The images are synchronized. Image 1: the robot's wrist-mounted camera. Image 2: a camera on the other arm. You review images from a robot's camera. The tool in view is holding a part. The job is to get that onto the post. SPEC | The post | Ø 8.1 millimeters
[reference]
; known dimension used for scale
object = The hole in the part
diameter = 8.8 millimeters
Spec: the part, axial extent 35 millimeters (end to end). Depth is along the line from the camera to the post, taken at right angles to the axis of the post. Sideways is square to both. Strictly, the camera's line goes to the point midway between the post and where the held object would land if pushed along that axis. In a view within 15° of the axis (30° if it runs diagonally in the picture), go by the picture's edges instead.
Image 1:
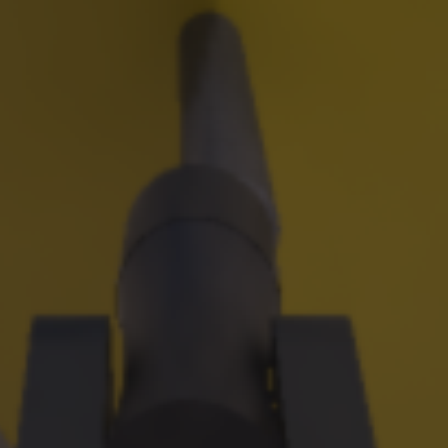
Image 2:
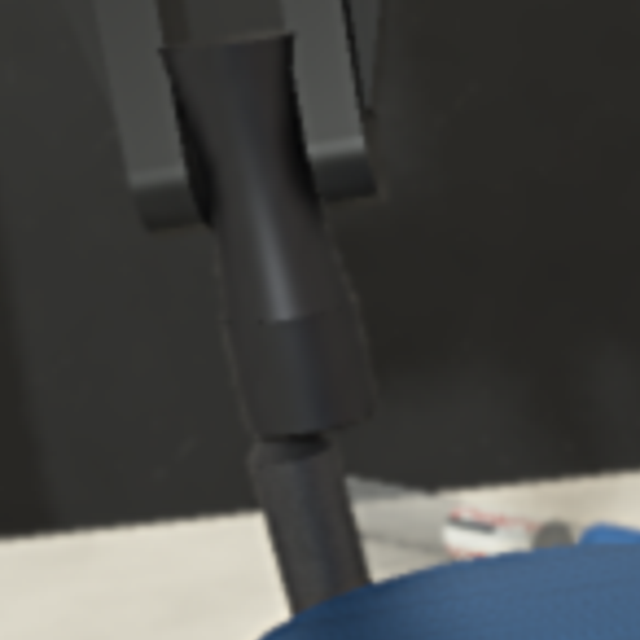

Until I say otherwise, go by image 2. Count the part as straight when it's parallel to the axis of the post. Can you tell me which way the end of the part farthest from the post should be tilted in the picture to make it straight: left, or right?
Left
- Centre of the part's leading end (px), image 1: (199, 241)
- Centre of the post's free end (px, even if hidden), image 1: (232, 236)
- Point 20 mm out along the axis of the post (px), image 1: (246, 361)
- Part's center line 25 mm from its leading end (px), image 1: (196, 414)
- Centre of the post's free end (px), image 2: (287, 434)
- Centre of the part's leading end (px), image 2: (314, 420)
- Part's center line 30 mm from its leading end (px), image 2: (240, 96)
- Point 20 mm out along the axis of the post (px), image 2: (230, 224)
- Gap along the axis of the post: 0.9 mm
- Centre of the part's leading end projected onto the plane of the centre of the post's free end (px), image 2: (316, 429)
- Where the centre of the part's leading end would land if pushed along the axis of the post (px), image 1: (199, 236)

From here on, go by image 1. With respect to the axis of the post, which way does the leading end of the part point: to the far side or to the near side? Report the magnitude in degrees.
Near side, 0.5 deg
